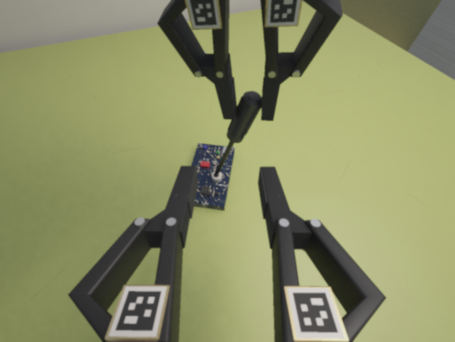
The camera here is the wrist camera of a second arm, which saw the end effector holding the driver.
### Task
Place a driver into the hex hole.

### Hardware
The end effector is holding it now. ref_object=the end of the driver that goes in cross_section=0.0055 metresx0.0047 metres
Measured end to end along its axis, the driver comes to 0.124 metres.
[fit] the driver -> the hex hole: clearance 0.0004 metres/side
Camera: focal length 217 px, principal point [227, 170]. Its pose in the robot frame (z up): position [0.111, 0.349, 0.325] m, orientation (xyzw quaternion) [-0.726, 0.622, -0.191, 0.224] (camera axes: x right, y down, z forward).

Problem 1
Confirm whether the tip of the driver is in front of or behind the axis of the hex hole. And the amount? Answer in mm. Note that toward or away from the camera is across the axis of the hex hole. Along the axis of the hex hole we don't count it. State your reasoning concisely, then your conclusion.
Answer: Tip at [215, 175], hex hole at [216, 175]
Gap along the axis ≈ 0.8 mm
Pushed straight in, it lands at [215, 176]
Its miss has a component of 1.0 px toward the viewer
Scale that way ≈ 0.67 px/mm
Offset = 1.0 / 0.67 = 1.5 mm
Final answer: In front, 1.5 mm
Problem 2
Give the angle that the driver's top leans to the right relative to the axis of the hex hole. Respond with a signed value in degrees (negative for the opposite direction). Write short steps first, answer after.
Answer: Tip at [215, 175]
50 mm back along its center line: [227, 151]
If it were straight, that would be at [213, 150]
The difference has a component of 13.9 px to the right
At about 0.94 px/mm, that's 13.9 / 0.94 = 14.8 mm
Its top leans asin(14.8 / 50) = 17° that way, so its tip points to the left
Final answer: 17
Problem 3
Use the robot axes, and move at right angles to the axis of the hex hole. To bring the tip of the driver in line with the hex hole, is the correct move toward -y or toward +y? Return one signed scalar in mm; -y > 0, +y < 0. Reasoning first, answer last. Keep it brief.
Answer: Move to the right ≈ 1.5 mm, along [0.25, -0.97, 0.00]
Move away from the viewer ≈ 1.5 mm, along [0.97, 0.25, 0.00]
y: 1.5 × -0.97 + 1.5 × 0.25 = -1.1 mm
Final answer: 1.1
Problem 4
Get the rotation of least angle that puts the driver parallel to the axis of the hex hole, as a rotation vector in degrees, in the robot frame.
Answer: [-17, -2, 0]
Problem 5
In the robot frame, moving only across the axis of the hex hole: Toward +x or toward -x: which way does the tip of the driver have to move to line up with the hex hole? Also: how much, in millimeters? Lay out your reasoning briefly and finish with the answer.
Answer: Move to the right ≈ 1.5 mm, along [0.25, -0.97, 0.00]
Move away from the viewer ≈ 1.5 mm, along [0.97, 0.25, 0.00]
x: 1.5 × 0.25 + 1.5 × 0.97 = 1.8 mm
Final answer: +x, 1.8 mm
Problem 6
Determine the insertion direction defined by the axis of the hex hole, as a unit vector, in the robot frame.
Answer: [0.00, 0.00, -1.00]
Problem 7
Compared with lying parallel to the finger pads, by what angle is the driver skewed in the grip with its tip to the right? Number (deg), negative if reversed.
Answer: -22
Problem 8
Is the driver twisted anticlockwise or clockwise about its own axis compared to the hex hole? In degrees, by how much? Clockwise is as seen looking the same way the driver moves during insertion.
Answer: Can't tell exactly from this view: probably between 13° clockwise and 51° anticlockwise. I'd look again from closer, or from another side.
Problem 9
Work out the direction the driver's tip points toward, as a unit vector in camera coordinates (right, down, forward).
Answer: [-0.30, 0.53, 0.79]
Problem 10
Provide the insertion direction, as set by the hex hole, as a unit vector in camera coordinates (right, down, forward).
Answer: [0.00, 0.56, 0.83]
